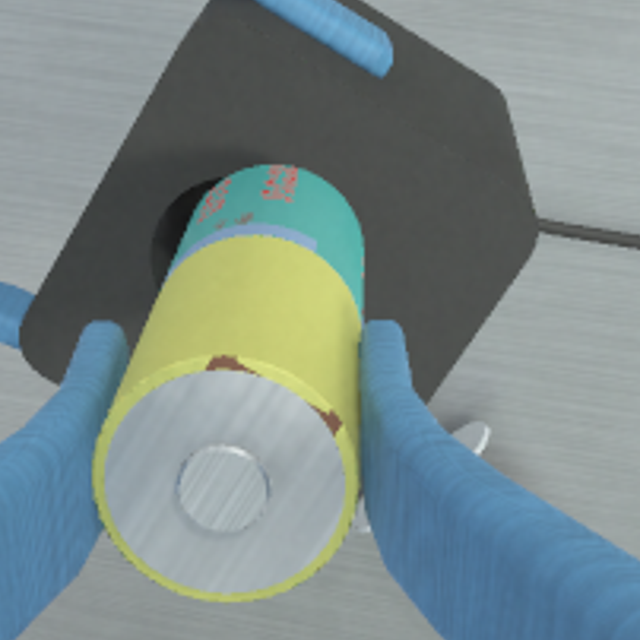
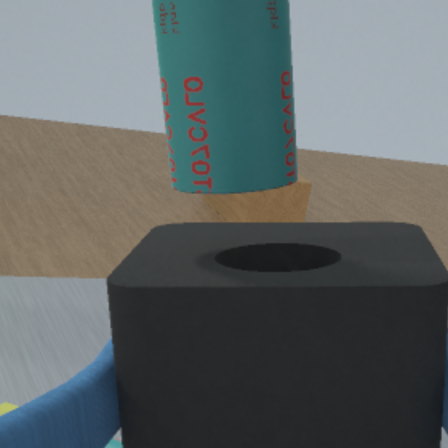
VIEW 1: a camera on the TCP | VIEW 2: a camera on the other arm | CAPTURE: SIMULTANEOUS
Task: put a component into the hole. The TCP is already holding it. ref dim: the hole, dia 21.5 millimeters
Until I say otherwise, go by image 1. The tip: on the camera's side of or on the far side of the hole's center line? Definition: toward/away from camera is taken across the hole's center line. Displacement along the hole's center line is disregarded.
camera's side

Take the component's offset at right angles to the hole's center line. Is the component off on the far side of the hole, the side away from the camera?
No

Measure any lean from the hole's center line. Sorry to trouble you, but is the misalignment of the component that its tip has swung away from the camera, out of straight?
Yes

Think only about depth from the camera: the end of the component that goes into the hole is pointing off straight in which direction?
Away from the camera

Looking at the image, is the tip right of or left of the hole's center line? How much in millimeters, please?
4.3 mm right

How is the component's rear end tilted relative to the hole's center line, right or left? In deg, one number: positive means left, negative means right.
0
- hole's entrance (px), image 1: (235, 260)
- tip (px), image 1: (274, 252)
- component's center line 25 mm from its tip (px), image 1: (260, 315)
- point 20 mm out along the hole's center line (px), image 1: (219, 313)
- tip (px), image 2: (235, 184)
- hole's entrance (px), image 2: (278, 256)
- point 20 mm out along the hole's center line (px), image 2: (276, 133)
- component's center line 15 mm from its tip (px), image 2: (227, 89)
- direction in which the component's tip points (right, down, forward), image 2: [0.05, 0.93, 0.37]
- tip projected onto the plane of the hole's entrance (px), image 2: (237, 253)
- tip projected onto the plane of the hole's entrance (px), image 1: (281, 224)

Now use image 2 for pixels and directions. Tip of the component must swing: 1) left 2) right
1

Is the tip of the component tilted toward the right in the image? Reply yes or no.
yes
